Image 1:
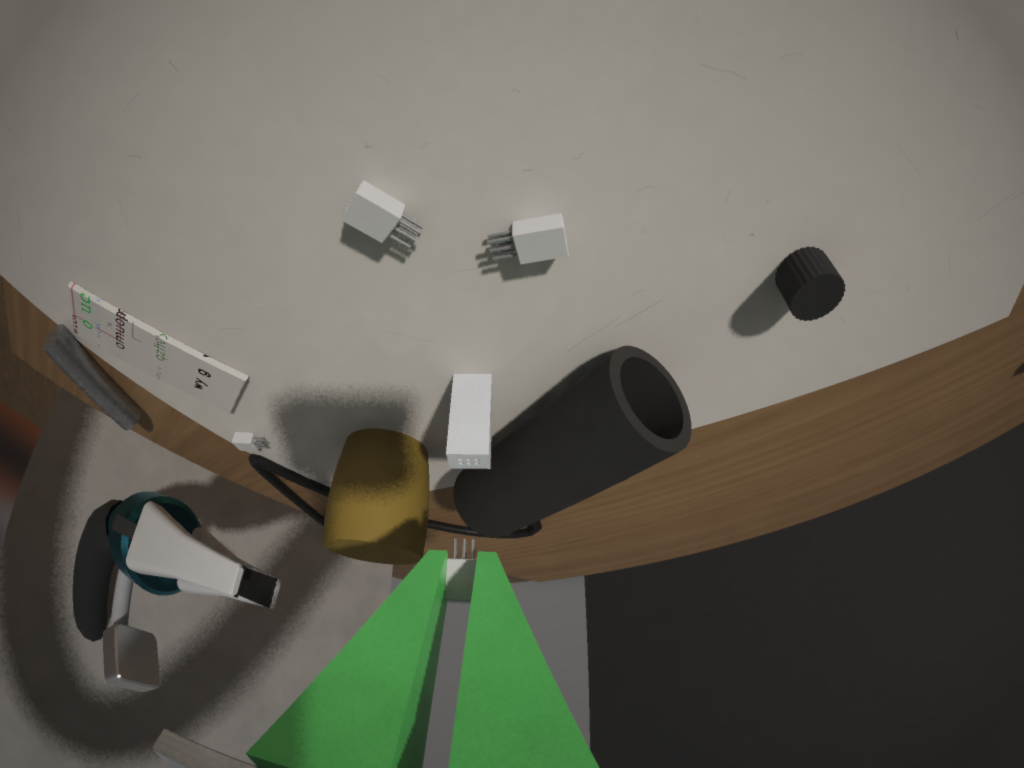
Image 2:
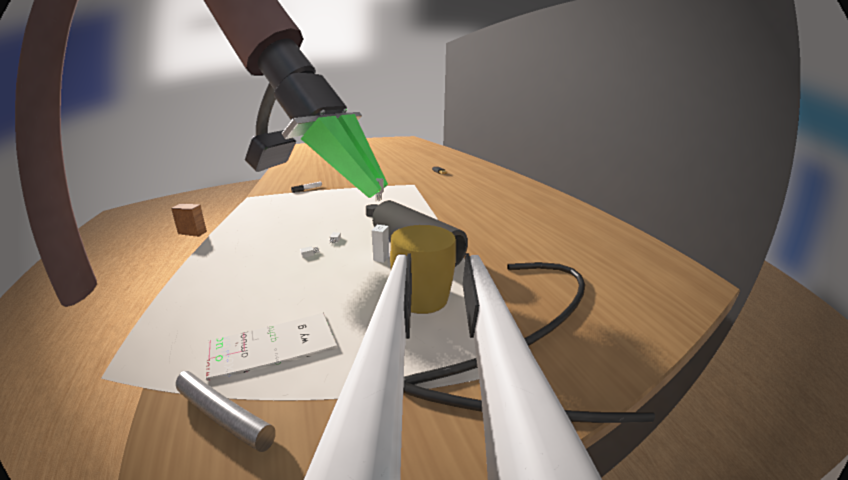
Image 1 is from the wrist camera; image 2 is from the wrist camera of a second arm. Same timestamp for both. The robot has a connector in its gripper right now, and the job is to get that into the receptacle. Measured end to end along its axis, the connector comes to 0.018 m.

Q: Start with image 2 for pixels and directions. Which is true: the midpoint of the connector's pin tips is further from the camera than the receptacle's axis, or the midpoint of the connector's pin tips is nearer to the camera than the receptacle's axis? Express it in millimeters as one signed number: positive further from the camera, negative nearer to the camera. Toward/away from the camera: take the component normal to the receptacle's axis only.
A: 0.0
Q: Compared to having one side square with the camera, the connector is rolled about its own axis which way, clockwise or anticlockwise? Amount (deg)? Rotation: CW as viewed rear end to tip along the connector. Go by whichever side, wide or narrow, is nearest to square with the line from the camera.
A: Unclear from this view: probably between 75 deg clockwise and 10 deg clockwise. A closer look or another angle would help.
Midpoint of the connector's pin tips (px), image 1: [464, 540]
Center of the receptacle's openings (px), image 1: [468, 461]
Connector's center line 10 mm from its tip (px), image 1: [463, 573]
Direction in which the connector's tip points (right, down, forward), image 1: [0.00, -0.81, 0.59]
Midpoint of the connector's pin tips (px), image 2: [378, 200]
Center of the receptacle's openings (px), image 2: [379, 228]
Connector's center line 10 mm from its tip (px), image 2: [378, 189]
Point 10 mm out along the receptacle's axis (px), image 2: [379, 217]
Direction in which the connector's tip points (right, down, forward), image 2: [-0.02, 0.90, 0.43]
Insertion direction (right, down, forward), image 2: [-0.02, 0.90, 0.43]
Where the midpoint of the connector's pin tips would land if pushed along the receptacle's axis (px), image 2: [379, 228]
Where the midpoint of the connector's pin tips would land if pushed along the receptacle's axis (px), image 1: [468, 461]
